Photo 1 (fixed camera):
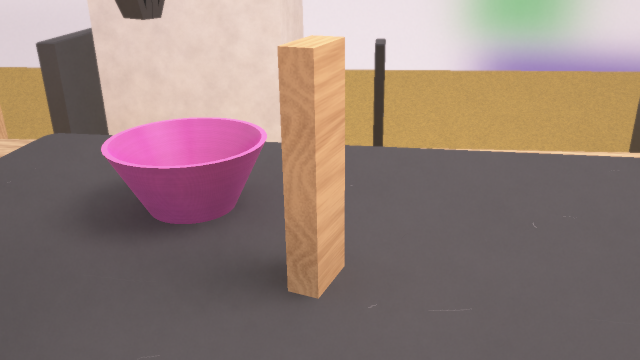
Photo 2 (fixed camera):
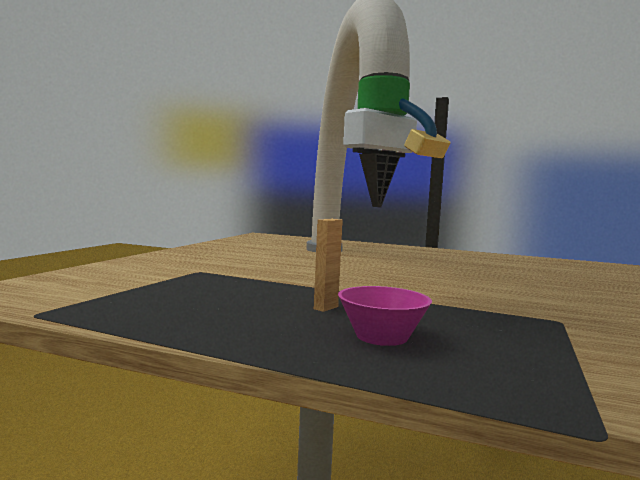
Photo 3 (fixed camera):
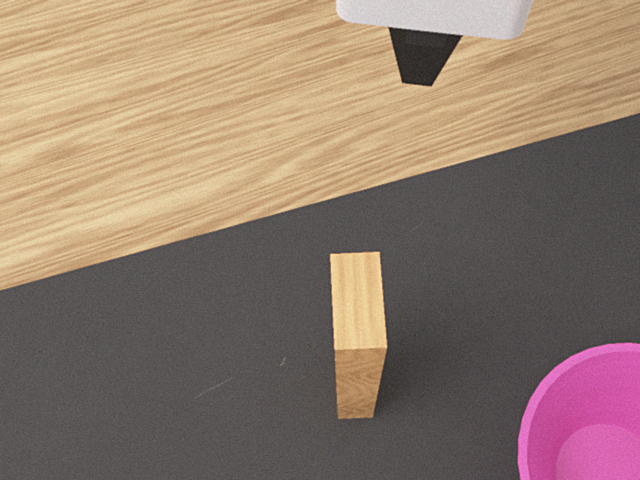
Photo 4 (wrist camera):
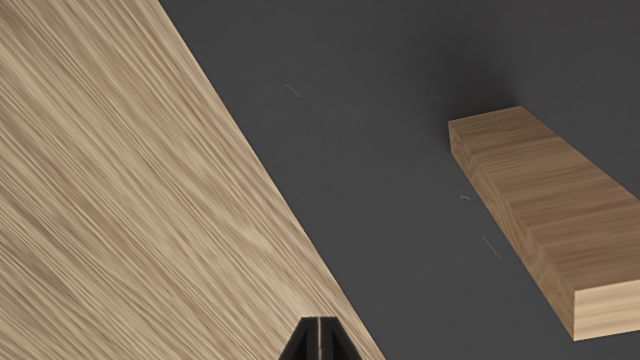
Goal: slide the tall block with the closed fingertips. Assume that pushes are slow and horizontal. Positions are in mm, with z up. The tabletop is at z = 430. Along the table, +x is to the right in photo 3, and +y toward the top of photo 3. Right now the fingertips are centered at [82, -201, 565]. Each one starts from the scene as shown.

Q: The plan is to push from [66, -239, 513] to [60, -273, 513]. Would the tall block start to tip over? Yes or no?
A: Yes

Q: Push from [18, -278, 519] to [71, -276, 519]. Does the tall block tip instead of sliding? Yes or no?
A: Yes

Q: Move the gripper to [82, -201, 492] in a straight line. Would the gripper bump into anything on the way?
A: No
